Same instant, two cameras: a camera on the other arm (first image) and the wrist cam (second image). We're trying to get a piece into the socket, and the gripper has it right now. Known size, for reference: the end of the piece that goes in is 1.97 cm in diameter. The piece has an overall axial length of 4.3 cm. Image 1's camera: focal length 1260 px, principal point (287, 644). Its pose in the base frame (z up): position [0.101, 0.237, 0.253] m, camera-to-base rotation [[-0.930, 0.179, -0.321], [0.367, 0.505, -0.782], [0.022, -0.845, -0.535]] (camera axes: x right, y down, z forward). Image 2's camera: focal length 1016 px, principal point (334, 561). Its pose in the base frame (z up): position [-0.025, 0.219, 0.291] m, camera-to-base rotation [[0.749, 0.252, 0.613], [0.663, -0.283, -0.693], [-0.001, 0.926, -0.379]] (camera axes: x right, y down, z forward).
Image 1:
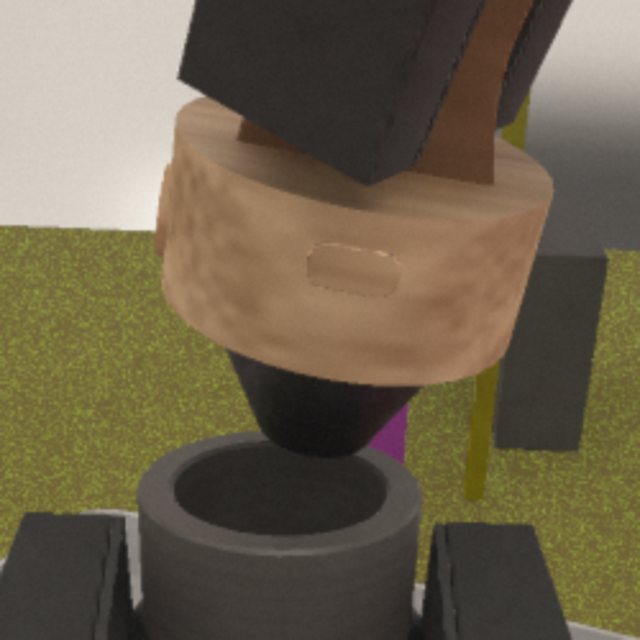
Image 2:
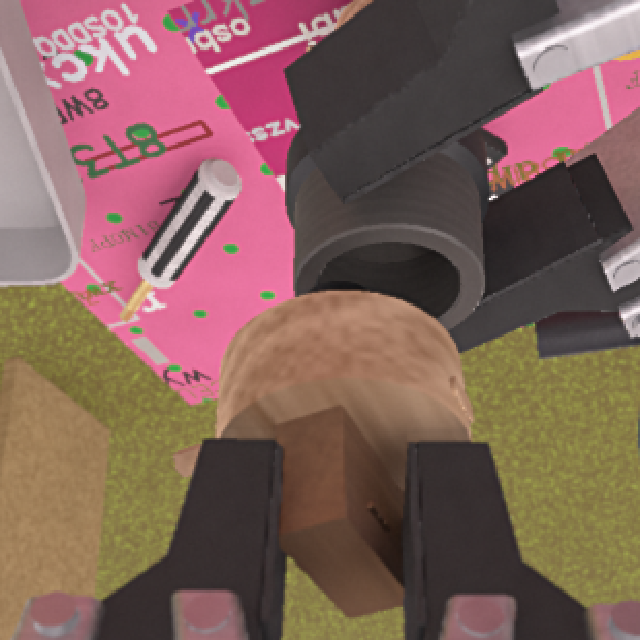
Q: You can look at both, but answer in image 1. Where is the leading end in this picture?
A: (313, 429)
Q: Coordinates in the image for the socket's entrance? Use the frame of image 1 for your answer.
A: (280, 484)
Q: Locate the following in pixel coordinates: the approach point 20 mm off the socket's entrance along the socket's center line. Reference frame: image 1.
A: (284, 276)
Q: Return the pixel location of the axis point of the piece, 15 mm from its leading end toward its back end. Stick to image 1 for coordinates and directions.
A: (340, 285)
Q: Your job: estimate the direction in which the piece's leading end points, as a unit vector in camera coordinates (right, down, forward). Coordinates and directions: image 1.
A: [-0.15, 0.78, 0.60]
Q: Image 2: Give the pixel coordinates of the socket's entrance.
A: (388, 291)
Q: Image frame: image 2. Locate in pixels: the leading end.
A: (338, 309)
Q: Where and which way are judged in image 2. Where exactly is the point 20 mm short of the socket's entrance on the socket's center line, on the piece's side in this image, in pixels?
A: (391, 413)
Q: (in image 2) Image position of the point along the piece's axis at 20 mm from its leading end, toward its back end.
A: (342, 419)
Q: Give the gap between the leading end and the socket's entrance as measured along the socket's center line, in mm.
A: 3.0
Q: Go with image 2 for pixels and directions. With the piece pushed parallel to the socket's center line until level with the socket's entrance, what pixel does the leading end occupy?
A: (338, 292)
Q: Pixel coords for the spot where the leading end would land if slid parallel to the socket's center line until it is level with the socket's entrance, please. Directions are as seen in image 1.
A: (312, 457)
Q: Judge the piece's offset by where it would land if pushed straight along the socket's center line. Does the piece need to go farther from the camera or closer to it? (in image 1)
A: Closer to the camera, by 6.5 mm.
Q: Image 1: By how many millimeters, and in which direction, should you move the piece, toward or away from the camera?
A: 6.5 mm toward the camera
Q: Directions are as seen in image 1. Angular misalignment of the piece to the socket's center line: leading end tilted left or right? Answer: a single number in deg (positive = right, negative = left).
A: -8
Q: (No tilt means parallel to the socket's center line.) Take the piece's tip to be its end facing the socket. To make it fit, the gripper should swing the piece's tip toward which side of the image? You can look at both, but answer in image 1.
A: Right
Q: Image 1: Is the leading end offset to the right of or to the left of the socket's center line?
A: Right
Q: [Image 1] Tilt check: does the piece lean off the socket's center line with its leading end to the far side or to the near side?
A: Far side
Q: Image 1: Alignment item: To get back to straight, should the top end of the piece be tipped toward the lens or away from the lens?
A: The top end should be tipped 5° away from the lens.
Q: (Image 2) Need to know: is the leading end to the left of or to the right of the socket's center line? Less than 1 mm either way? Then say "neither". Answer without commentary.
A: Left
